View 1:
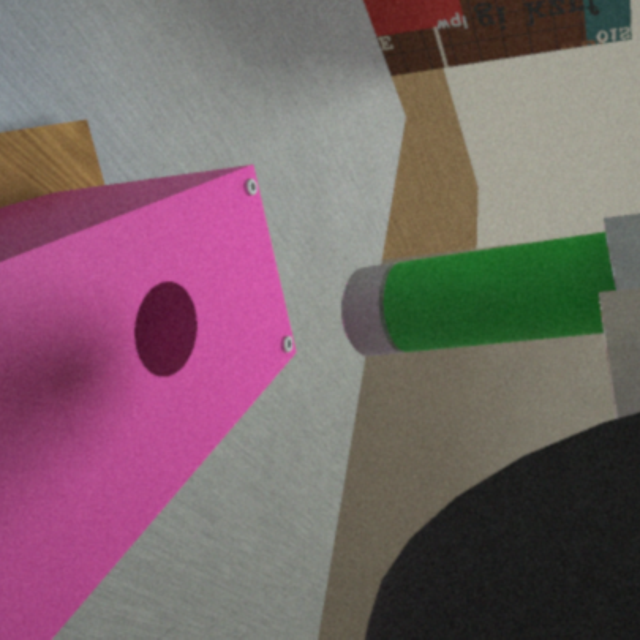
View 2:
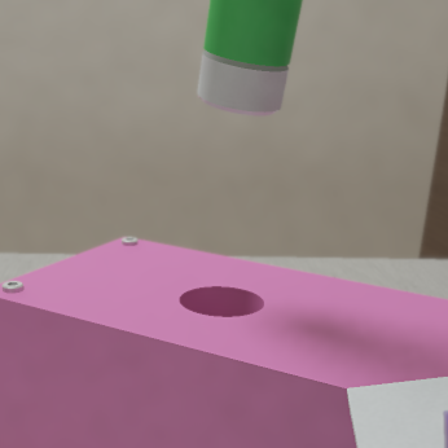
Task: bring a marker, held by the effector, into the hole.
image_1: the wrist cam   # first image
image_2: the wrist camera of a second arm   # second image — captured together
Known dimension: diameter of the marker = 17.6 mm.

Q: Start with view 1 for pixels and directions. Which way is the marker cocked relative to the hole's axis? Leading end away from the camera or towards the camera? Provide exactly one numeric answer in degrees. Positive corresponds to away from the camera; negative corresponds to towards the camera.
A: 11
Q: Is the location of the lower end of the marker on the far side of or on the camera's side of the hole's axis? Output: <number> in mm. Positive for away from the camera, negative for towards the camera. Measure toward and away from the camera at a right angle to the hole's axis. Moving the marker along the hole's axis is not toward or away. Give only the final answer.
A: -1
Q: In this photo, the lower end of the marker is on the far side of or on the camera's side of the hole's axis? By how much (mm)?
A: 1 mm to the camera's side
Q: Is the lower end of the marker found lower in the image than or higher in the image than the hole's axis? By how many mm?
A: 1 mm lower
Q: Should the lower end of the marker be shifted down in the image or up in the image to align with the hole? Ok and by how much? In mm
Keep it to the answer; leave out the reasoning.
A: 1 mm up
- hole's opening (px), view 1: [168, 328]
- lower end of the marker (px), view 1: [363, 311]
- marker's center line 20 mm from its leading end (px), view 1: [453, 300]
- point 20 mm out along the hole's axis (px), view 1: [256, 318]
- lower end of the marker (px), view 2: [238, 104]
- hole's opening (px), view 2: [221, 300]
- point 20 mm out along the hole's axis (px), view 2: [225, 216]
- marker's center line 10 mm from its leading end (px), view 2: [247, 53]
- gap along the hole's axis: 44 mm
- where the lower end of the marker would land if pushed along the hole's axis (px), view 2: [228, 301]
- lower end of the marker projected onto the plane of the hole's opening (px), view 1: [164, 332]
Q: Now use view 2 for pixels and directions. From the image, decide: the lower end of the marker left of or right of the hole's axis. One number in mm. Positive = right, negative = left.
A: 1
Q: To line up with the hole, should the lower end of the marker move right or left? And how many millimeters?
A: 1 mm left
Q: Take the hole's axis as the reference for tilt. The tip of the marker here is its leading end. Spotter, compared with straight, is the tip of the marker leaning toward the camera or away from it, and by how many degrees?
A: Away from the camera, 9°
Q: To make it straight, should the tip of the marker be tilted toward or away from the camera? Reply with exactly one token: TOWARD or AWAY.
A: TOWARD
